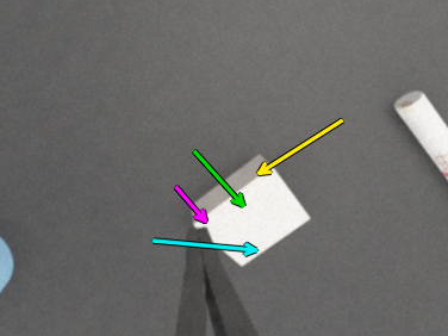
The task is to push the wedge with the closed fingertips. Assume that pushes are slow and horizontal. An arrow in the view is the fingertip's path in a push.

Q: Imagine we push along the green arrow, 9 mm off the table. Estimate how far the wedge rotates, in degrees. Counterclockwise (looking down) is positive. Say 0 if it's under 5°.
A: 0
